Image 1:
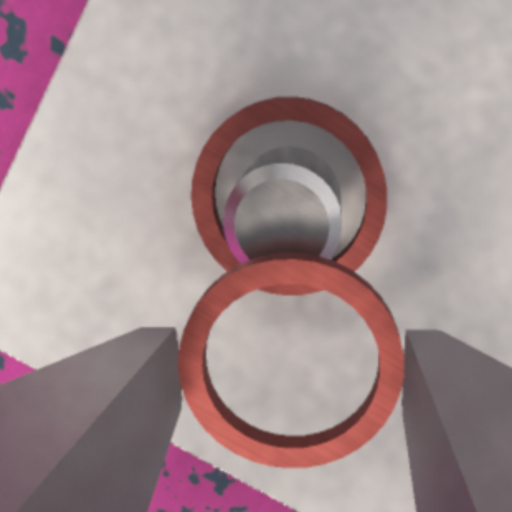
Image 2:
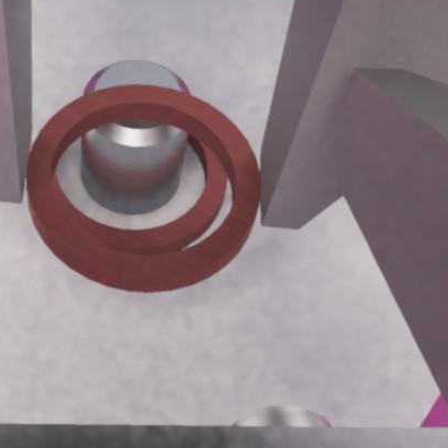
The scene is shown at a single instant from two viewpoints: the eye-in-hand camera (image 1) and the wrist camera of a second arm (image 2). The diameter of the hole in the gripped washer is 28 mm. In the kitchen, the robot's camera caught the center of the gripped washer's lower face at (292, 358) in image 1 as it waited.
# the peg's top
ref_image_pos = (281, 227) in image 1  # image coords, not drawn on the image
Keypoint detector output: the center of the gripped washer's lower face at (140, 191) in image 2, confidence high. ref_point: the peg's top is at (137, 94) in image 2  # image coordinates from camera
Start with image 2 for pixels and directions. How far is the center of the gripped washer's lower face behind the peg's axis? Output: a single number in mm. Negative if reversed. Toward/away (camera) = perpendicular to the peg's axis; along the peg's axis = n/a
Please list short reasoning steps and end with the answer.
Image 2: leading end at (140, 191), peg at (137, 94)
Image 1: leading end at (292, 358), peg at (281, 227)
Let g be the gap along the axis, d the offset away from image 2's camera, and s the offset to the right in image 2
s ≈ 2.1 mm
In image 2 it looks -15.0 mm out along the axis: 0.62 g + 0.79 d - 0.01 s = -15.0
In image 1 it looks 19.7 mm out along the axis: 0.23 g - 0.94 d - 0.26 s = 19.7
Solving: g = 2.5 mm, d = -20.9 mm
Final answer: -20.9
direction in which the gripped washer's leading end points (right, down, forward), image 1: [0.00, -0.38, 0.93]
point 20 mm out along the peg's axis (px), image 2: (145, 14)
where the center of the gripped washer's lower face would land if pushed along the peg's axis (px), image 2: (139, 200)
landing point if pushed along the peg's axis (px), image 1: (293, 353)
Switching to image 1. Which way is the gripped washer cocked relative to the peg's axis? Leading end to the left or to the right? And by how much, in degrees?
0 degrees
